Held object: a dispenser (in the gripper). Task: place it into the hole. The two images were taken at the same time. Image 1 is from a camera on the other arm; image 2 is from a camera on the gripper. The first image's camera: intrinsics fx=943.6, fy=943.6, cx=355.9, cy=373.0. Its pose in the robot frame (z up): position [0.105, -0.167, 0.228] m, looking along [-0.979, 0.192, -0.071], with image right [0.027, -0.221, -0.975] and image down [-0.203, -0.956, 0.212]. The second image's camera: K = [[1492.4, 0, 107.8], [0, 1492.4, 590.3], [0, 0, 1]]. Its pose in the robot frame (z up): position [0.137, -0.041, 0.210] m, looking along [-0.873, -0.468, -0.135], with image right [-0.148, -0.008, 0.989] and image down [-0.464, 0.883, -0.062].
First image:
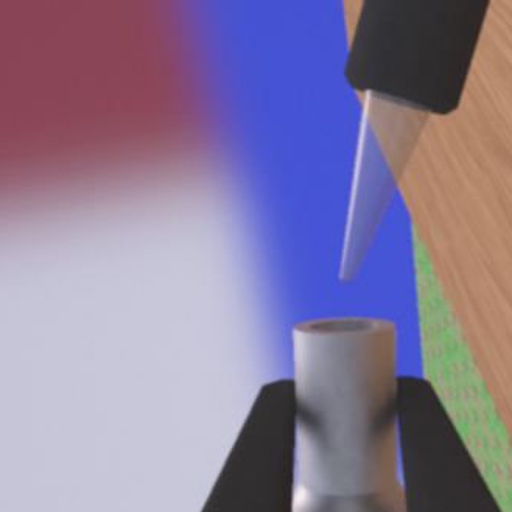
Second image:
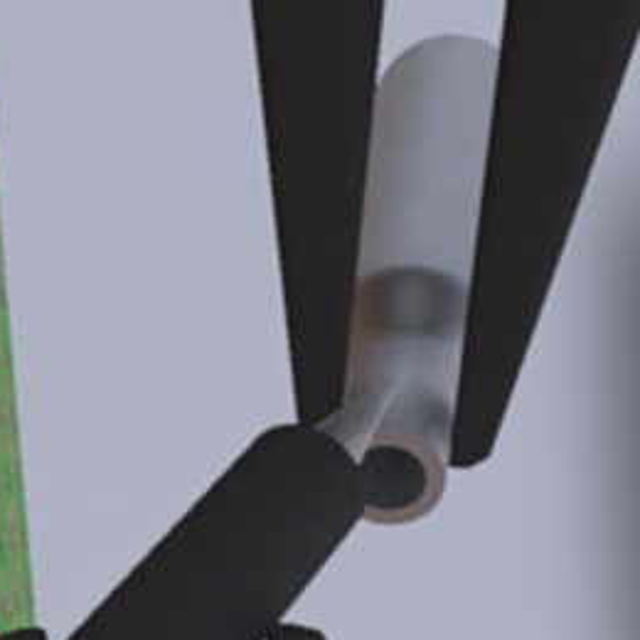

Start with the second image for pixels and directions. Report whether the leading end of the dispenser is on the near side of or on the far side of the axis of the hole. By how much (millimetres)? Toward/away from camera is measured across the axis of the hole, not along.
near side, 17.9 mm
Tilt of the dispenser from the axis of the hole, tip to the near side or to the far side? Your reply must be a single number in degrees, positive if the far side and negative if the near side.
-1
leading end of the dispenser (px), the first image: (346, 280)
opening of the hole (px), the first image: (344, 325)
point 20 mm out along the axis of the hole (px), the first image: (340, 173)
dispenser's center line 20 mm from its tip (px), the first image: (396, 105)
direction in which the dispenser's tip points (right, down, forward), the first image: [-0.28, 0.94, 0.21]
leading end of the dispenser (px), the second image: (390, 382)
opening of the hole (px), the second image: (387, 478)
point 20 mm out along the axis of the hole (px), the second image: (370, 580)
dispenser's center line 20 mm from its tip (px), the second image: (311, 474)
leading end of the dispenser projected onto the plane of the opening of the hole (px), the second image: (397, 345)
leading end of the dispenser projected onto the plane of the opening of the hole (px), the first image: (347, 351)
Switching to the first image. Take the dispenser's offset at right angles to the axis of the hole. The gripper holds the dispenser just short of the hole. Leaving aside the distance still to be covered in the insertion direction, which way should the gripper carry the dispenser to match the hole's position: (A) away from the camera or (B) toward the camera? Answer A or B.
A
